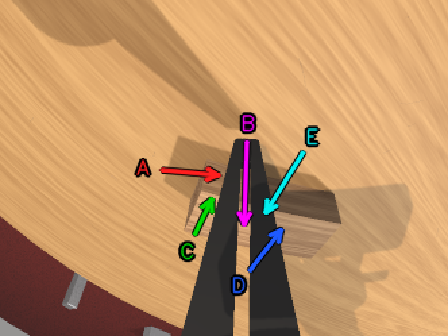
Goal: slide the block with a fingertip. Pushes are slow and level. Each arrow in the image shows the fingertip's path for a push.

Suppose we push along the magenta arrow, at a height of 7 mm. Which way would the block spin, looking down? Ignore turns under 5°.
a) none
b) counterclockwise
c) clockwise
b
